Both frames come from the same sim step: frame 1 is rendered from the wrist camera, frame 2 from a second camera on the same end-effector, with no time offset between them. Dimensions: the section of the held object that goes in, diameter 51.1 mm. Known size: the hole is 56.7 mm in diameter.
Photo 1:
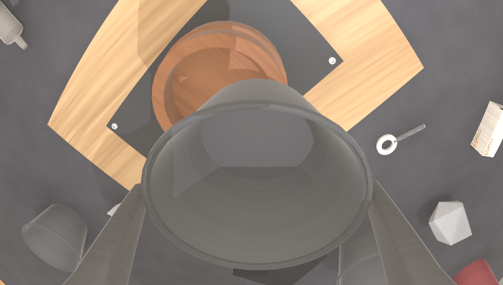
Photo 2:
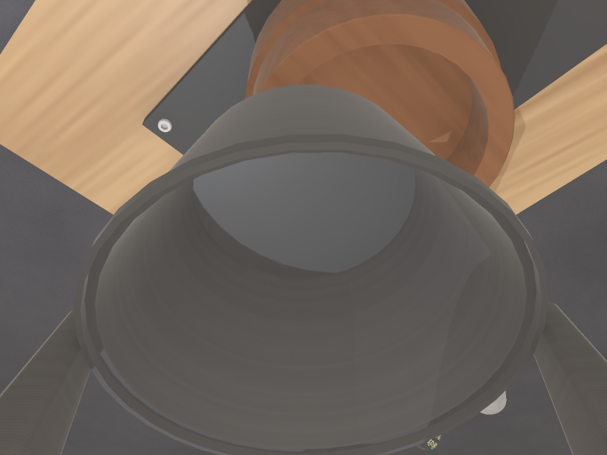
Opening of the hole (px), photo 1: [217, 102]
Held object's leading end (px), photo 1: [258, 134]
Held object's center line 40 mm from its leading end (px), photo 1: [256, 203]
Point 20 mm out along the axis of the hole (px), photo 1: [212, 120]
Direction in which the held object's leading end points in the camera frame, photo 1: [0.03, -0.56, 0.83]
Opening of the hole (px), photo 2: [379, 148]
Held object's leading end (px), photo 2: [304, 193]
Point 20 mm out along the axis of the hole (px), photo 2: [388, 194]
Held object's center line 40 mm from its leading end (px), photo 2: [311, 329]
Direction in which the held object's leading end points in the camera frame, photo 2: [-0.03, -0.61, 0.79]
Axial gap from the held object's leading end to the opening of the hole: 25.0 mm
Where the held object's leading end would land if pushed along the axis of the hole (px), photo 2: [303, 135]
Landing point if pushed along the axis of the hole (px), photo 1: [257, 110]
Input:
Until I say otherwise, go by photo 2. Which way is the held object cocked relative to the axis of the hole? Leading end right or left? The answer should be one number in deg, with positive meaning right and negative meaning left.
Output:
-2
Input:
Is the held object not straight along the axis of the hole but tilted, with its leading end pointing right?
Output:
No
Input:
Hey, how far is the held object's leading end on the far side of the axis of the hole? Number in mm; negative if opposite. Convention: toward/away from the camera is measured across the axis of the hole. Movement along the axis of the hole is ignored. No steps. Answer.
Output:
-7.1
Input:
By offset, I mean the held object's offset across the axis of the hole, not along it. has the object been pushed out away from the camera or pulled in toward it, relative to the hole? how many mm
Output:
pulled in toward the camera, 7.1 mm
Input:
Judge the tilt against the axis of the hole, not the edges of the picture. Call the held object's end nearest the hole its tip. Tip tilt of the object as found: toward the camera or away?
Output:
As found, the tip is tilted 3° away from the camera.
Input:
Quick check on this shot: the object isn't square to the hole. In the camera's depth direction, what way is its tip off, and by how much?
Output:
Away from the camera, 3°
